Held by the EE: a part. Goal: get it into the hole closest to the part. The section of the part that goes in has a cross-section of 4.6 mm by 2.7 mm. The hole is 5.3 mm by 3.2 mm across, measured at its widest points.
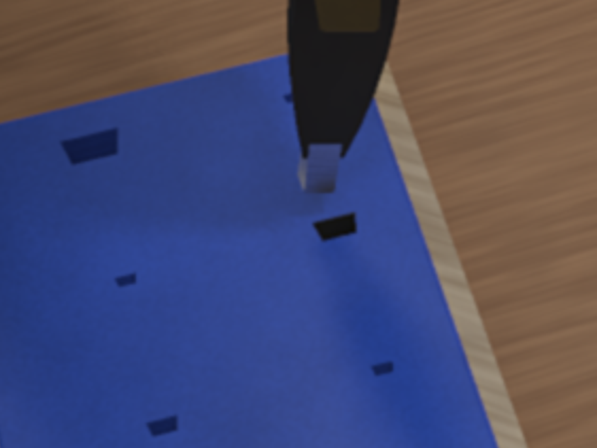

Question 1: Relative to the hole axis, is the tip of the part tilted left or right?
Left
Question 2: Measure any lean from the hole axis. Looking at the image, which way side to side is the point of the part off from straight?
Left
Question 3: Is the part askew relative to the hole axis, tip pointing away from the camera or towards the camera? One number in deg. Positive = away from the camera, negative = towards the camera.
8
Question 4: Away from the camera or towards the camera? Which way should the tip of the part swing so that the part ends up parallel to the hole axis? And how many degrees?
Towards, 8°
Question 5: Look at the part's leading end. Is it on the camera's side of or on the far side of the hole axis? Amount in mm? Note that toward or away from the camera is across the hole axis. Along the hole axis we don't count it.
Far side, 2.3 mm
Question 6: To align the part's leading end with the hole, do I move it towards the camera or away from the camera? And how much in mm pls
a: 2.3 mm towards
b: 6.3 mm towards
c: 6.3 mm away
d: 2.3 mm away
a
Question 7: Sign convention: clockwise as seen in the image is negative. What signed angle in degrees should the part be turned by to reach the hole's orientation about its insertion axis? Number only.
7
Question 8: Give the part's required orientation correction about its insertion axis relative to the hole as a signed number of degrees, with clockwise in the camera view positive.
-7°
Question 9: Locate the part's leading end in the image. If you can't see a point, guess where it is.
(317, 185)
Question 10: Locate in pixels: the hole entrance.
(336, 227)
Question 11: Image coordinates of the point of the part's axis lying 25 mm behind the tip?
(336, 47)
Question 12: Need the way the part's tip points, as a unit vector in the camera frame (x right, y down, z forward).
[-0.19, 0.46, 0.87]
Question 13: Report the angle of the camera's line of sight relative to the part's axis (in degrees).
38°
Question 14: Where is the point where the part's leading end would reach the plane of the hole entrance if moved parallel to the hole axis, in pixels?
(323, 215)
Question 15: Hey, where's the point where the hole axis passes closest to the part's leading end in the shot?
(330, 197)
